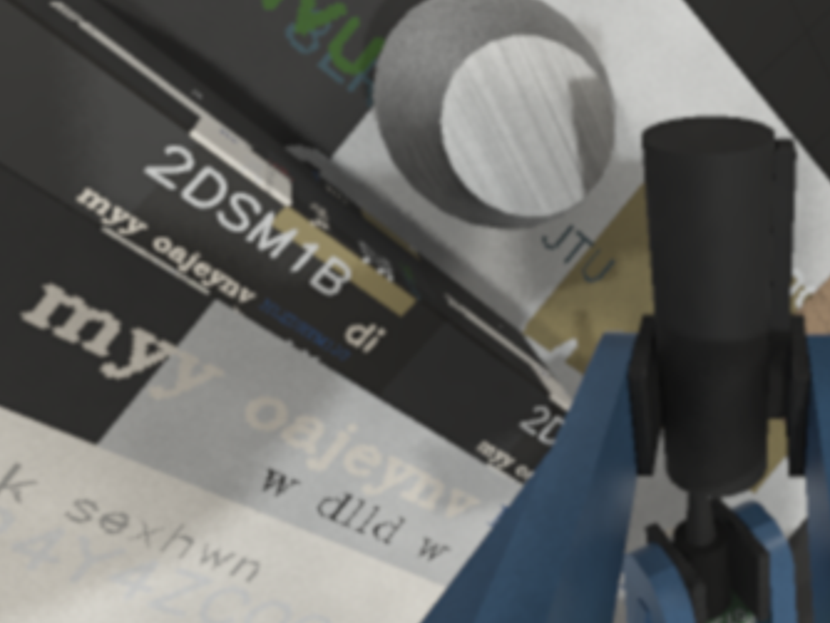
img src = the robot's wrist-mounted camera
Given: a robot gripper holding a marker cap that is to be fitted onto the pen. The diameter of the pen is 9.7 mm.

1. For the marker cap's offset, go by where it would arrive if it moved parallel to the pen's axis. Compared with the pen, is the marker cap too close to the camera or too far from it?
Too close
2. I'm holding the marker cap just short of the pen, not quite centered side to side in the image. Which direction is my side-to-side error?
Rightward.
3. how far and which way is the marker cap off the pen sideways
2.8 mm right
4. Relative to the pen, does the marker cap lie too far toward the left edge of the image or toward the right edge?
It lies too far toward the right edge.
